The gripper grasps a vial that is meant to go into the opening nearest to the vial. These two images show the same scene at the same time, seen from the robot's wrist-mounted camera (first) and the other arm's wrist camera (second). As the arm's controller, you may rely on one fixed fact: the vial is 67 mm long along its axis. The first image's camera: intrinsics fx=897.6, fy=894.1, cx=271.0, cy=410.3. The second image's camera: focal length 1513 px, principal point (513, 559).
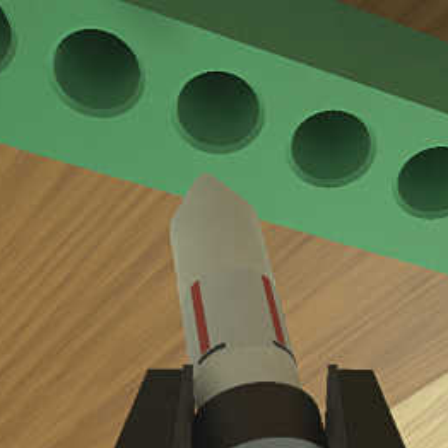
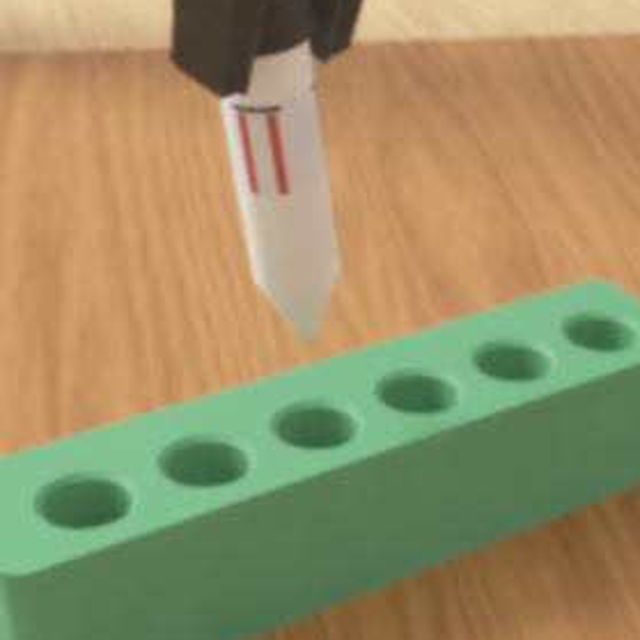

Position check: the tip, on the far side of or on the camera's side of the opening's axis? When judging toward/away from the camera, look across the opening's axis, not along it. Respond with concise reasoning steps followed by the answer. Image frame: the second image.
The second image: tip at (306, 333), opening at (317, 424)
The first image: tip at (205, 182), opening at (217, 112)
Let g be the gap along the axis, d the offset away from the second image's camera, and s the offset to the right in the second image
s ≈ -1.2 mm
In the second image it looks 16.5 mm out along the axis: 0.85 g + 0.53 d = 16.5
In the first image it looks -1.6 mm across the axis (right is positive): -0.7 d - 0.72 s = -1.6
Solving: g = 17.2 mm, d = 3.5 mm
Final answer: far side

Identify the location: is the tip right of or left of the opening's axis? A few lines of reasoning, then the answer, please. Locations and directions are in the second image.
Tip at (306, 333), opening at (317, 424)
Gap along the axis ≈ 17.2 mm
Pushed straight in, it lands at (310, 414)
Its miss has a component of 6.7 px left
Scale that way ≈ 5.38 px/mm
Offset = 6.7 / 5.38 = 1.2 mm
Final answer: left

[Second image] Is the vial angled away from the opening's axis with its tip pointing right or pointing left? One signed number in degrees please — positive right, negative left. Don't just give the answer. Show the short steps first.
Tip at (306, 333)
50 mm back along its center line: (264, 74)
If it were straight, that would be at (295, 58)
The difference has a component of 30.9 px left
At about 6.32 px/mm, that's 30.9 / 6.32 = 4.9 mm
Its rear end leans asin(4.9 / 50) = 6° that way, so its tip points right
Final answer: 6

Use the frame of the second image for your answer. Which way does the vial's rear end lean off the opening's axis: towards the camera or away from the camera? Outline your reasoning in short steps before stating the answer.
If it were straight, the vial would be seen about 61° from end-on
It's seen about 55° from end-on
Its rear end leans 61 - 55 = 6° towards the camera, so its tip points away from the camera
Final answer: towards

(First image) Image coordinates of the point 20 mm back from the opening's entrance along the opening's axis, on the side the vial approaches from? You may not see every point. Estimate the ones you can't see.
(214, 175)

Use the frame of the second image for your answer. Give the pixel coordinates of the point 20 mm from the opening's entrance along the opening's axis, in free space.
(313, 328)

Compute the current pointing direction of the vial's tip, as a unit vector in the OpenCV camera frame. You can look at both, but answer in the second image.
[0.04, 0.71, 0.70]

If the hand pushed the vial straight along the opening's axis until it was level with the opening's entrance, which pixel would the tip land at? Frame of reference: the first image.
(208, 128)
